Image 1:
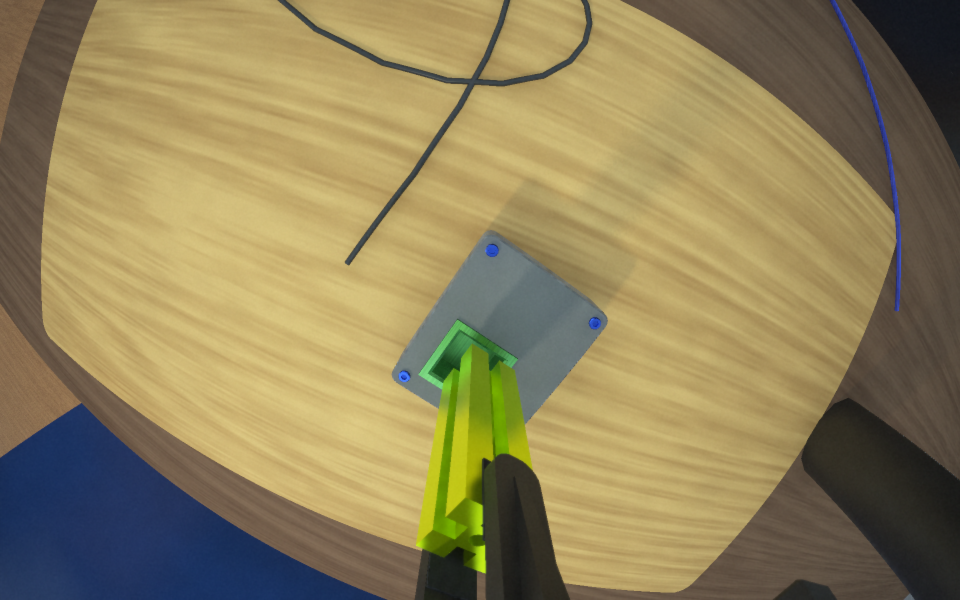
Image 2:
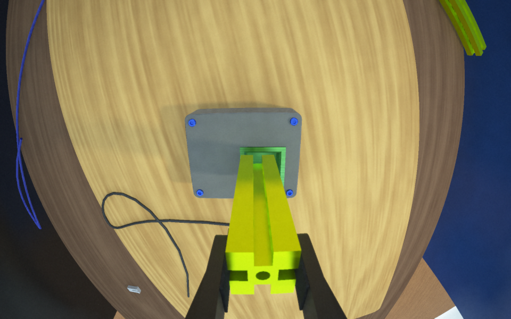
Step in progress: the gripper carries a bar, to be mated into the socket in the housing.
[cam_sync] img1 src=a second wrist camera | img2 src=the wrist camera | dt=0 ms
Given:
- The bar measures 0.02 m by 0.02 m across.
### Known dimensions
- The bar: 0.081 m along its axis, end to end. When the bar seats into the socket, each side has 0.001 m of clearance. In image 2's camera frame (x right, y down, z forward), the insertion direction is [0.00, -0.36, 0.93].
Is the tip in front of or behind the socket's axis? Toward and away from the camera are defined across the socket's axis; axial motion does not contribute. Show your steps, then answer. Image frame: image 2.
Image 2: tip at (257, 170), socket at (262, 168)
Image 1: tip at (478, 376), socket at (467, 367)
Let g be the gap along the axis, d the offset away from image 2's camera, and s the offset to the right in image 2
s ≈ -3.5 mm
In image 2 it looks 0.7 mm out along the axis: 0.41 g + 0.91 d + 0.03 s = 0.7
In image 1 it looks 2.8 mm out along the axis: 0.41 g - 0.38 d + 0.83 s = 2.8
Solving: g = 10.4 mm, d = -3.8 mm
Answer: in front
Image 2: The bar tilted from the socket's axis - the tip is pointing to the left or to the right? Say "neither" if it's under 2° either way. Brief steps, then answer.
Tip at (257, 170)
50 mm back along its center line: (259, 216)
If it were straight, that would be at (258, 220)
The difference has a component of 1.5 px to the right
At about 2.45 px/mm, that's 1.5 / 2.45 = 0.6 mm
Its tail end leans asin(0.6 / 50) = 1° that way, so its tip points to the left
Answer: neither
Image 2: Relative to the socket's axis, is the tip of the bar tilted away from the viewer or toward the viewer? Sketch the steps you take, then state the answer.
If it were straight, the bar would be seen about 24° from end-on
It's seen about 22° from end-on
Its tail end leans 24 - 22 = 2° toward the viewer, so its tip points away from the viewer
Answer: away
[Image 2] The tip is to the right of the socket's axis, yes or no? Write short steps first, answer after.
Tip at (257, 170), socket at (262, 168)
Gap along the axis ≈ 10.5 mm
Pushed straight in, it lands at (257, 163)
Its miss has a component of 5.2 px to the left
Scale that way ≈ 1.5 px/mm
Offset = 5.2 / 1.5 = 3.5 mm
Answer: no
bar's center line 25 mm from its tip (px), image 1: (478, 409)
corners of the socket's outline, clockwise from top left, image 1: (460, 332), (504, 361), (474, 399), (431, 372)
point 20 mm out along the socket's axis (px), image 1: (464, 389)
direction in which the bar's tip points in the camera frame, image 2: [-0.01, -0.33, 0.94]
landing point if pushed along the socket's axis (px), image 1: (479, 365)
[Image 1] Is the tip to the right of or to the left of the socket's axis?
right
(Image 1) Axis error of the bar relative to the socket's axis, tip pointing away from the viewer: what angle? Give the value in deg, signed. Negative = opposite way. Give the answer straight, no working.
-2
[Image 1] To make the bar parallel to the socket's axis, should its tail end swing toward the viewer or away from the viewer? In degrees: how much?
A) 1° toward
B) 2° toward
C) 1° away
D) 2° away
B
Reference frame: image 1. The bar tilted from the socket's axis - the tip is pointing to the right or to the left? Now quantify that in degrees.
1° left
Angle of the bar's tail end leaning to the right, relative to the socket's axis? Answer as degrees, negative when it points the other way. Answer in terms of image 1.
+1
